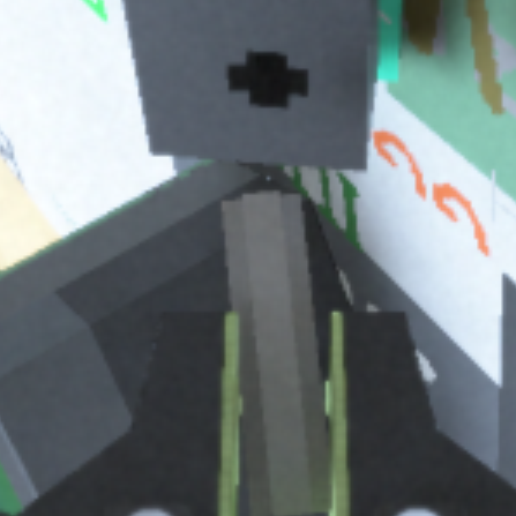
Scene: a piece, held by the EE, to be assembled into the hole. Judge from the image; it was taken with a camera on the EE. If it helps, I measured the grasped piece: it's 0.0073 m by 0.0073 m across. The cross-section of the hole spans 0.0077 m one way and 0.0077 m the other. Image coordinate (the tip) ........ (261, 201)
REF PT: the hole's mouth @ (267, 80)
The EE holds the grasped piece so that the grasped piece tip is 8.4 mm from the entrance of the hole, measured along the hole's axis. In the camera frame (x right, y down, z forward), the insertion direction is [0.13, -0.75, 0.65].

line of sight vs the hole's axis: 48°
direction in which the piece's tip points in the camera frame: [-0.10, -0.96, 0.27]
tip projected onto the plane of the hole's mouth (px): (273, 132)
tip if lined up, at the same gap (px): (254, 149)

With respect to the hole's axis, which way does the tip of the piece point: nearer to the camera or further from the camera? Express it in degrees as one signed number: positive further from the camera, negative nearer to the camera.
-24

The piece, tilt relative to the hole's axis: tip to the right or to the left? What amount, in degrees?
16° left

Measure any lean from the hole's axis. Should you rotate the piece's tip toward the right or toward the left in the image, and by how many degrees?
Toward the right, 16°

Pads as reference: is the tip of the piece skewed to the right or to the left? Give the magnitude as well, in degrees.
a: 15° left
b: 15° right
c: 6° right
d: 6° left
d

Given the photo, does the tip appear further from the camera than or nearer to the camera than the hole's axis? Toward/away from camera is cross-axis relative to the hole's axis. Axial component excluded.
further

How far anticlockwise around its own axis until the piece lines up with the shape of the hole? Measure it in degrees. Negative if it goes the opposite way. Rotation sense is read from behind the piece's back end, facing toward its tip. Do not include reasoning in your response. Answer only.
+2
